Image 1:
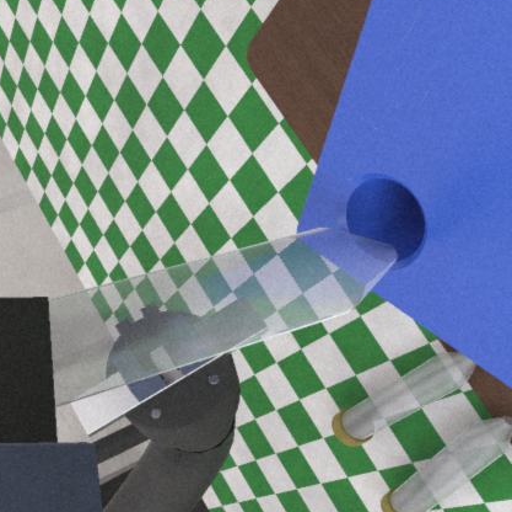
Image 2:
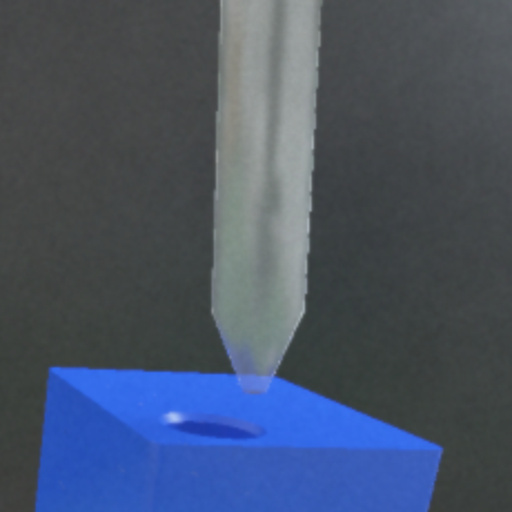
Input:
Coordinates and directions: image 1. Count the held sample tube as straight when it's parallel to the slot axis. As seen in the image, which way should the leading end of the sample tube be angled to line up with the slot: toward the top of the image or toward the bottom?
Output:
top
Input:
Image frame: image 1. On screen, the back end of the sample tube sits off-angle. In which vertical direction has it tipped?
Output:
Up
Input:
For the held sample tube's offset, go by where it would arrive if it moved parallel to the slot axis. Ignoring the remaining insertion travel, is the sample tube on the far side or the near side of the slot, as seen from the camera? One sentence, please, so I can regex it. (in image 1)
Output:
It is on the near side.
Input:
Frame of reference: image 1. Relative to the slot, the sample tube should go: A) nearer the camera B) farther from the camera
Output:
B
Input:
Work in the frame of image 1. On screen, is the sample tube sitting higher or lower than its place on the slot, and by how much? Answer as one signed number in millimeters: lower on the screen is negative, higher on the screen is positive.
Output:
-8.0 mm
